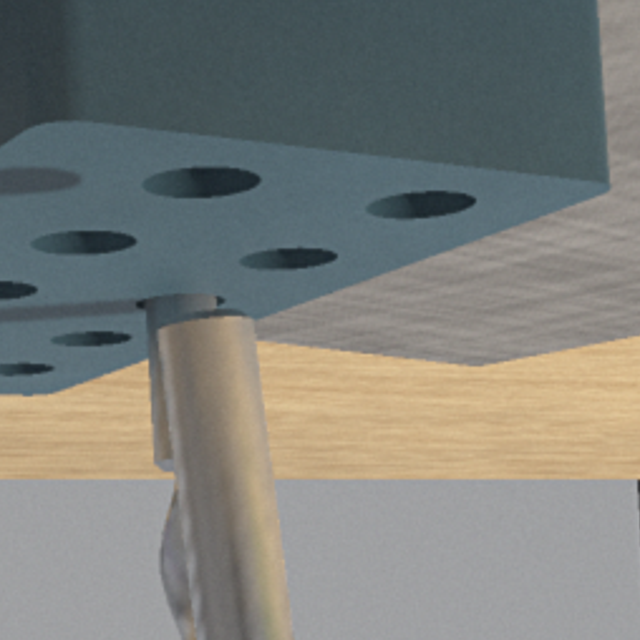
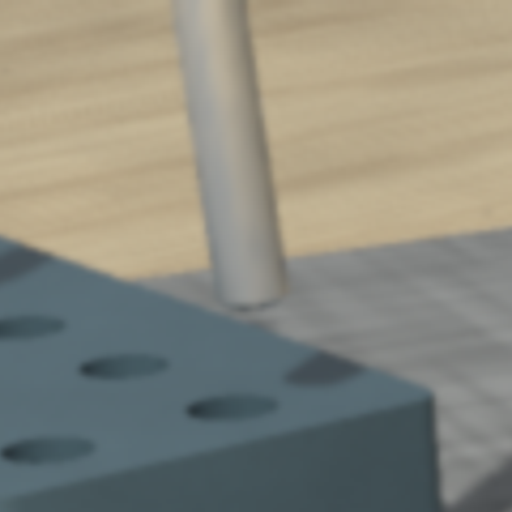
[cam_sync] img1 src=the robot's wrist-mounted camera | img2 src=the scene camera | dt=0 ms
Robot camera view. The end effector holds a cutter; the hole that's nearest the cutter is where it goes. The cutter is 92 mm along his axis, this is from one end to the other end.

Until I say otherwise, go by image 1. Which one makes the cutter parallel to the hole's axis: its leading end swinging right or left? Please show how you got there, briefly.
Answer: Leading end at [204, 316]
20 mm back along its center line: [235, 561]
If it were straight, that would be at [218, 562]
The difference has a component of 17.2 px right
At about 12.43 px/mm, that's 17.2 / 12.43 = 1.4 mm
Its rear end leans asin(1.4 / 20) = 4° that way, so its leading end points left
Answer: right
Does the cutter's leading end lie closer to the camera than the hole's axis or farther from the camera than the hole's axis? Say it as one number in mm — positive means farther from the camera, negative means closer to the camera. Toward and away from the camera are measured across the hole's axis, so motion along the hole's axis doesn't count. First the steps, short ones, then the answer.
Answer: Image 1: leading end at [204, 316], hole at [201, 183]
Image 2: leading end at [253, 300], hole at [232, 407]
Let g be the gap along the axis, d the offset away from image 1's camera, and s the offset to the right in image 1
s ≈ -0.4 mm
In image 1 it looks 10.6 mm out along the axis: 0.97 g + 0.26 d = 10.6
In image 2 it looks 3.3 mm across the axis (right is positive): -0.87 d - 0.5 s = 3.3
Solving: g = 11.9 mm, d = -3.6 mm
Answer: -3.6
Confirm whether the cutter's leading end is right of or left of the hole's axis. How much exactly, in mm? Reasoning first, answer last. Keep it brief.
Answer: Leading end at [204, 316], hole at [201, 183]
Gap along the axis ≈ 11.9 mm
Pushed straight in, it lands at [195, 171]
Its miss has a component of 5.2 px left
Scale that way ≈ 12.18 px/mm
Offset = 5.2 / 12.18 = 0.4 mm
Answer: left, 0.4 mm
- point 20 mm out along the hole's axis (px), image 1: [215, 421]
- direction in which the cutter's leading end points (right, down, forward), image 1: [-0.13, -0.99, 0.02]
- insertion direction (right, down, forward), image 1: [-0.06, -1.00, 0.05]
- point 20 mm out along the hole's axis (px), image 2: [215, 225]
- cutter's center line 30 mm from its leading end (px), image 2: [211, 24]
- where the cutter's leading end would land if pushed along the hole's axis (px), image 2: [263, 409]
